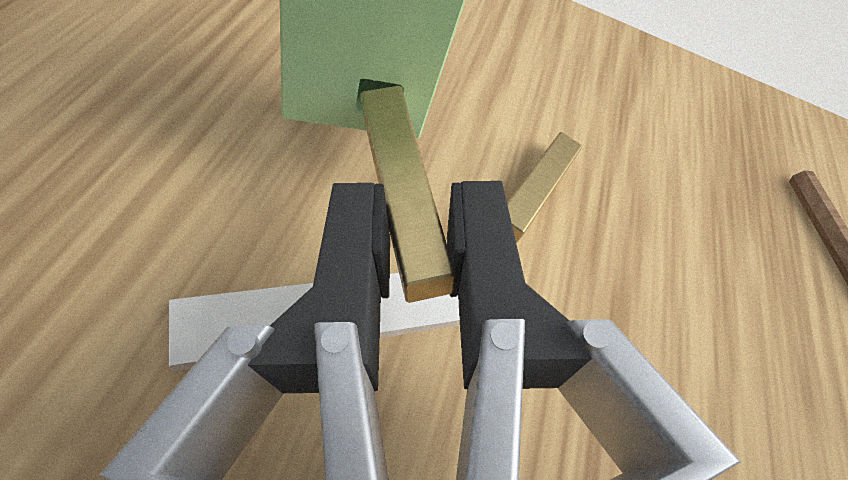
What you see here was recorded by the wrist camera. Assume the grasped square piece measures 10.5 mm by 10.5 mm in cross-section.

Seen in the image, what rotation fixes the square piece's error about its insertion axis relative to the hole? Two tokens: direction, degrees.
clockwise 14
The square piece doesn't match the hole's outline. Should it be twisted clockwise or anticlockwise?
clockwise
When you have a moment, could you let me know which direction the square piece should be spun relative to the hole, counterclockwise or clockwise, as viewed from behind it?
Clockwise
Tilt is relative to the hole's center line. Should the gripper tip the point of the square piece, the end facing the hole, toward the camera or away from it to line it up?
Away from it
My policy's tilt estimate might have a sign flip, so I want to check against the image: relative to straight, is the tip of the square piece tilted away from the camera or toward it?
The tip is tilted toward the camera.
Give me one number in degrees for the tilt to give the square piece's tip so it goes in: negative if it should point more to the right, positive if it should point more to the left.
-12°
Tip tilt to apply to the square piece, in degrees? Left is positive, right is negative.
-12°
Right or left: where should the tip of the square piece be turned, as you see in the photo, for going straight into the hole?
right
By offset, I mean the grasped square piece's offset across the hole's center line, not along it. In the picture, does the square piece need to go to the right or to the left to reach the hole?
It needs to go to the left.
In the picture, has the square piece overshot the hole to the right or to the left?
It has overshot to the right.
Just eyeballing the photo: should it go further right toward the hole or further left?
It should go further left.
